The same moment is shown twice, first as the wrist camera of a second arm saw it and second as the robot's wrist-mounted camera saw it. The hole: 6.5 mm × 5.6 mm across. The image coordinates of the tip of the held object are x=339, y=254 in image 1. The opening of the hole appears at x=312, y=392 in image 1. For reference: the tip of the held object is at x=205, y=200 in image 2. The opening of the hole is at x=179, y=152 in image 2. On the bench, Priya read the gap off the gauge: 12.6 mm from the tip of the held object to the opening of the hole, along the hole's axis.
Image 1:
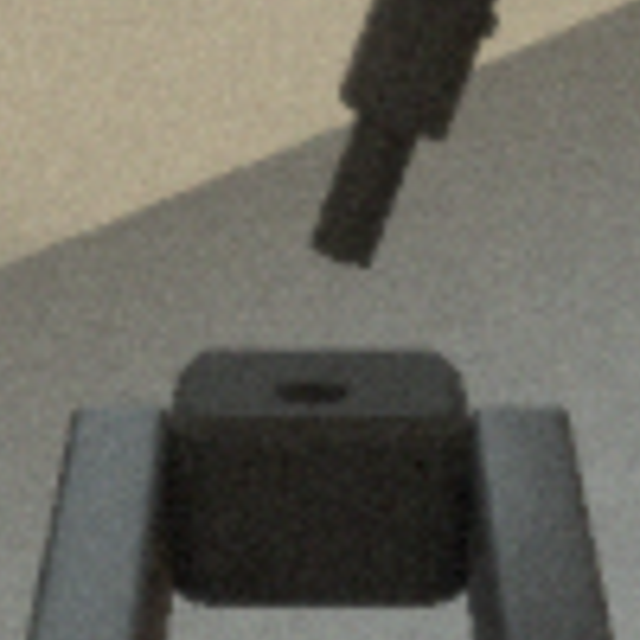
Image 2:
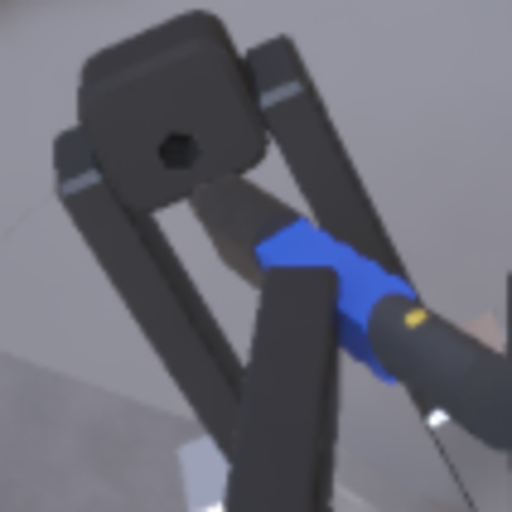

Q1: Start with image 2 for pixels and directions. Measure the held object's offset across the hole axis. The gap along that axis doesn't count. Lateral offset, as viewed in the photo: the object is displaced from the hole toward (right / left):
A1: Right

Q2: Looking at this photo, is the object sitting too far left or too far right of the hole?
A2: It's sitting too far right.

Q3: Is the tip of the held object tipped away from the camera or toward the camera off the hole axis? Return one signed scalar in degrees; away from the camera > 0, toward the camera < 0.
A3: +7

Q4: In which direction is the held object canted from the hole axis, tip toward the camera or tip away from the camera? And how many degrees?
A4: 7 deg away

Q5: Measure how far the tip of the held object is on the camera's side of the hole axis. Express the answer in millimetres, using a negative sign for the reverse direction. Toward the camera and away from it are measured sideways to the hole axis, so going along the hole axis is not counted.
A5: -2.5

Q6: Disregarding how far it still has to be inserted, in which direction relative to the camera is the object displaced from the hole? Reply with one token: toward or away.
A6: away

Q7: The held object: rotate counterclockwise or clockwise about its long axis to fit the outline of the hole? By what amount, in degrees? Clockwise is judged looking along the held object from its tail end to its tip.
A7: Hard to tell from this view: probably between 14 deg clockwise and 16 deg counterclockwise. A closer look or another angle would help.

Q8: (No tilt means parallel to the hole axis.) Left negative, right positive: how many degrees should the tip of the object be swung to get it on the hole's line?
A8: 19°

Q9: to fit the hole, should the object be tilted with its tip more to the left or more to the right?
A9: right

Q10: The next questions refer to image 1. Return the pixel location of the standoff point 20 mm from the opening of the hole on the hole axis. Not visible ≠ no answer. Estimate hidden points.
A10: x=312, y=153

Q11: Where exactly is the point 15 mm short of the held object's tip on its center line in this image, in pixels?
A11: x=404, y=78

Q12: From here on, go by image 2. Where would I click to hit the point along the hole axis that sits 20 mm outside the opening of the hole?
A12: x=182, y=206

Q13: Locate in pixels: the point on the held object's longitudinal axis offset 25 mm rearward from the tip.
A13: x=274, y=249

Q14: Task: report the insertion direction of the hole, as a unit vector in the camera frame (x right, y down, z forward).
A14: [-0.17, -0.22, 0.96]

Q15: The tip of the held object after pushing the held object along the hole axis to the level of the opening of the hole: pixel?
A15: x=202, y=166

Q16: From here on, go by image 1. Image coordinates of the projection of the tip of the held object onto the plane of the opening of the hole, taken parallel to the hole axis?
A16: x=338, y=405

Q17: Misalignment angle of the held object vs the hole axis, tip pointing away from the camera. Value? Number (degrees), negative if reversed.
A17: +1

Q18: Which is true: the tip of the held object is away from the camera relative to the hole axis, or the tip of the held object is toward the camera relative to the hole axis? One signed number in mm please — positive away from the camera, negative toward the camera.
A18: -3.5
